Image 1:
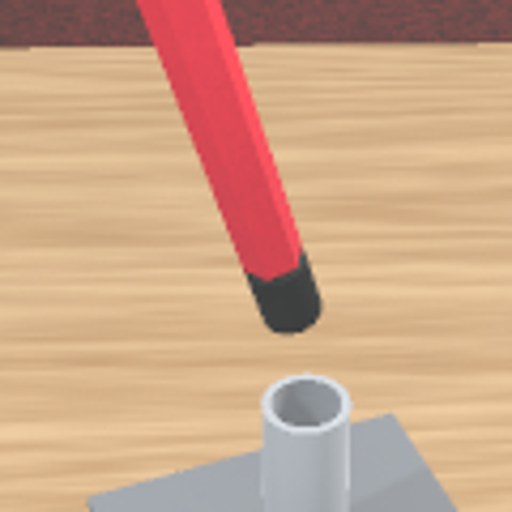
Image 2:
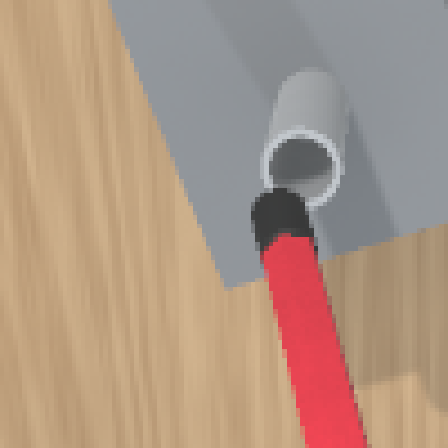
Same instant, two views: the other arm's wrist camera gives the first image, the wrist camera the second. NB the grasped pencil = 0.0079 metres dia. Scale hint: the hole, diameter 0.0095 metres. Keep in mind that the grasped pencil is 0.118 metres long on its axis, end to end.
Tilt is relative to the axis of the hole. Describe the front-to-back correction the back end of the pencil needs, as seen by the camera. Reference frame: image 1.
Leaning away from the camera
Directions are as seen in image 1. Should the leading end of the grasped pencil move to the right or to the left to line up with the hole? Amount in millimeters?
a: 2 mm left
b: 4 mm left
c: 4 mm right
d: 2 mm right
d
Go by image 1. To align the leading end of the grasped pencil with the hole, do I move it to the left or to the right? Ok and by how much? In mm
right, 2 mm
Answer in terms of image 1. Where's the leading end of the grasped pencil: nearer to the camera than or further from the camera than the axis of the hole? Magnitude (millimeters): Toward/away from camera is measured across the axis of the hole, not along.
further, 3 mm
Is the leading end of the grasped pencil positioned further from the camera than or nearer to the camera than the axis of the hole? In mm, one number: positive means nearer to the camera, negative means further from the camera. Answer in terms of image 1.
-3
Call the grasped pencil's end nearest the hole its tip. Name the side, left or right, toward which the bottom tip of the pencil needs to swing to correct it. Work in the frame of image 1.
left
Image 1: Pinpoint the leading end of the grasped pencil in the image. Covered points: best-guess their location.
(294, 314)
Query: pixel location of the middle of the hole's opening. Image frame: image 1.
(306, 403)
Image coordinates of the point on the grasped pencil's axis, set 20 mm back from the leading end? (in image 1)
(256, 211)
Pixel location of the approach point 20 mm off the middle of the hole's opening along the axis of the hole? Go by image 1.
(306, 283)
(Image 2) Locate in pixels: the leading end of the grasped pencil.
(277, 209)
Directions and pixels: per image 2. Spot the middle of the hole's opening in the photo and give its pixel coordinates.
(301, 169)
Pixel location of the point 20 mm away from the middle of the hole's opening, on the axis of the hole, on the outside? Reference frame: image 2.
(293, 217)
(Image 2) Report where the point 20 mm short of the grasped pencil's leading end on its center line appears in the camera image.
(299, 294)
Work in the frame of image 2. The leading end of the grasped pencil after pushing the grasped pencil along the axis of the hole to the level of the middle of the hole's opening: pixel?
(284, 178)
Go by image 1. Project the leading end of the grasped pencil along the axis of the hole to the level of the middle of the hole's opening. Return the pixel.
(294, 390)
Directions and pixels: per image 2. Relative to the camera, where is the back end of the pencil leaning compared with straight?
Away from the camera
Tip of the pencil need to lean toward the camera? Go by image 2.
No
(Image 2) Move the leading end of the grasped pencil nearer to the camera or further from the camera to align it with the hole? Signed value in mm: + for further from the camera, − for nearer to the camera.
-2
